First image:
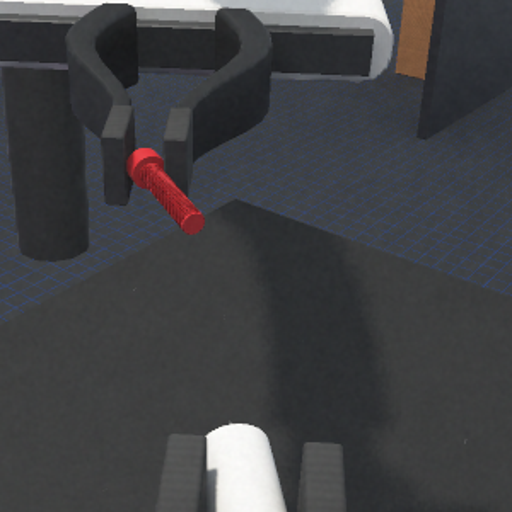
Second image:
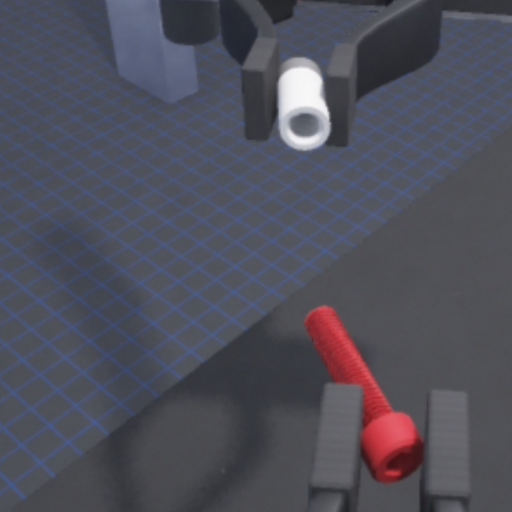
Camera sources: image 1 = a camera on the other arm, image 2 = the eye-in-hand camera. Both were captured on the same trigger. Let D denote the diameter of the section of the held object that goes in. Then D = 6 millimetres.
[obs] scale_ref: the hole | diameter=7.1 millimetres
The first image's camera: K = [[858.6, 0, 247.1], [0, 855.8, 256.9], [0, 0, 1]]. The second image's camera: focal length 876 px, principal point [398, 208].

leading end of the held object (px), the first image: [193, 224]
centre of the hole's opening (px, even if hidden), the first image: [233, 450]
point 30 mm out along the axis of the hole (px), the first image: [209, 336]
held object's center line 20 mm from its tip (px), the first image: [161, 186]
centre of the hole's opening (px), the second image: [305, 128]
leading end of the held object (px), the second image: [319, 319]
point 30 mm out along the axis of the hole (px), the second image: [313, 198]
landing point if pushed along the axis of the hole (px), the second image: [298, 124]
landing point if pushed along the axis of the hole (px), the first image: [243, 444]
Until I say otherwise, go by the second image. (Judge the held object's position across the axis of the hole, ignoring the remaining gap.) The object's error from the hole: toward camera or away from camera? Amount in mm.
Toward camera, 1.4 mm.
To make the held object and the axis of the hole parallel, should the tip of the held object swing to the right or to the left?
right
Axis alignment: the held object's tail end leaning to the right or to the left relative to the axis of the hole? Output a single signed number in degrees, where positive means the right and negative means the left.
+17
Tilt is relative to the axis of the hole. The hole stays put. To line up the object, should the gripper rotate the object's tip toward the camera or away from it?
Rotate the tip 2° away from the camera.
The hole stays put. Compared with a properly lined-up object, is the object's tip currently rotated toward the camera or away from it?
The tip is rotated 2° toward the camera.
